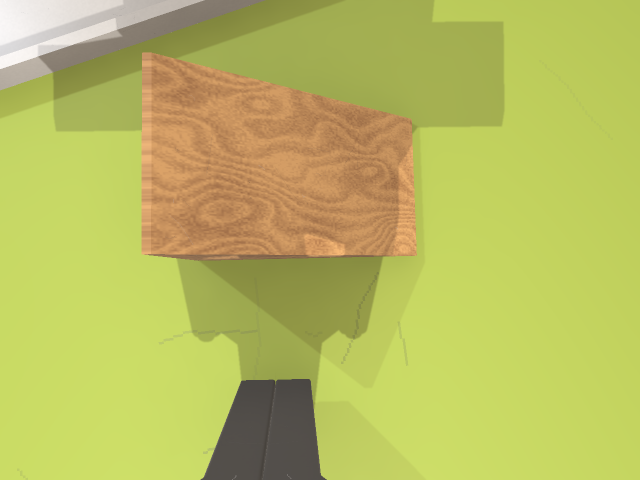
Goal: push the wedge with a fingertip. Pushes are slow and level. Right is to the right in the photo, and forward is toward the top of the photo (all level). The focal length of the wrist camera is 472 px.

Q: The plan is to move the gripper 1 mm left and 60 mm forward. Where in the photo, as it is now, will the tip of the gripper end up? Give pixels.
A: (274, 207)

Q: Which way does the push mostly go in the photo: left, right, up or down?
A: up

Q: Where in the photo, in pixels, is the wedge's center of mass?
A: (269, 180)

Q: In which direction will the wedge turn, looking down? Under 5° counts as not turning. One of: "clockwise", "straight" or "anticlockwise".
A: straight
